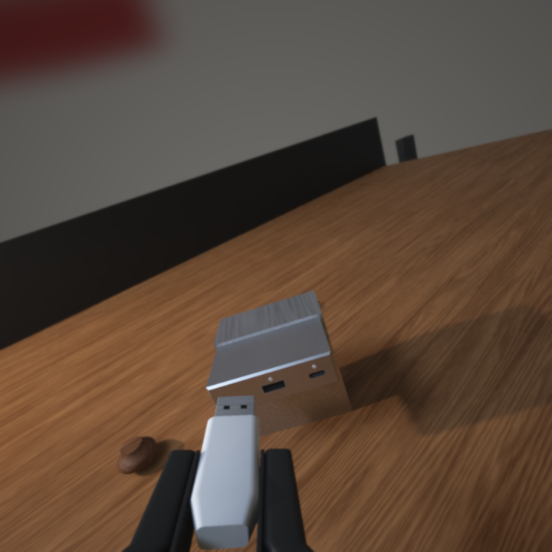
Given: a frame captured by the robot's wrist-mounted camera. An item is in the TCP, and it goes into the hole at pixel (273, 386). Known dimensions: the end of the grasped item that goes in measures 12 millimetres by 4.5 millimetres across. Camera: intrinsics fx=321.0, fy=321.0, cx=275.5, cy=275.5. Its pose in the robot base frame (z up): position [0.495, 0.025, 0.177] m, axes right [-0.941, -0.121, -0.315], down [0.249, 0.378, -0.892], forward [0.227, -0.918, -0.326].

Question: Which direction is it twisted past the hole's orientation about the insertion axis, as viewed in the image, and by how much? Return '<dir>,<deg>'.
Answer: clockwise,18
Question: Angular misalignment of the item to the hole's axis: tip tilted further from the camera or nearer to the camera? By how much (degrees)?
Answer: further, 4 deg
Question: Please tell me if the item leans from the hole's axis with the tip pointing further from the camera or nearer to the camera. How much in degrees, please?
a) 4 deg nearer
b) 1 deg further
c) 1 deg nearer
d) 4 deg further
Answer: d
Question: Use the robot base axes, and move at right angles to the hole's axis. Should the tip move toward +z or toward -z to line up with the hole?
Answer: -z
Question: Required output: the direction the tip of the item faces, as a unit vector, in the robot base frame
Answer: [0.20, -0.98, -0.06]
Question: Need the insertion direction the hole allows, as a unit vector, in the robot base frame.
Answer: [0.15, -0.99, 0.00]
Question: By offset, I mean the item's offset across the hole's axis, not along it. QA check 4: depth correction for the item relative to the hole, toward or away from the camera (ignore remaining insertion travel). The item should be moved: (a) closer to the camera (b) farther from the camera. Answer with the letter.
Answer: b
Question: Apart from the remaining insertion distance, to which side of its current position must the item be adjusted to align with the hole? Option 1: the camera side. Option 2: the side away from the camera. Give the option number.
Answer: 2
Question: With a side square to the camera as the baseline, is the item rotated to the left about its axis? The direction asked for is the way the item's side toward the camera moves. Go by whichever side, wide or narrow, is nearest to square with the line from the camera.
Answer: yes
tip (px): (236, 401)
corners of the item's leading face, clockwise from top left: (218, 396), (254, 394), (255, 406), (218, 408)
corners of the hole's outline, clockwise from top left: (261, 386), (283, 380), (286, 387), (264, 393)
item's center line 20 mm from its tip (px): (231, 449)
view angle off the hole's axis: 39 deg
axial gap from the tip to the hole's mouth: 5.50 cm
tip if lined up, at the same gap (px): (275, 484)
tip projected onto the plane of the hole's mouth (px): (247, 322)
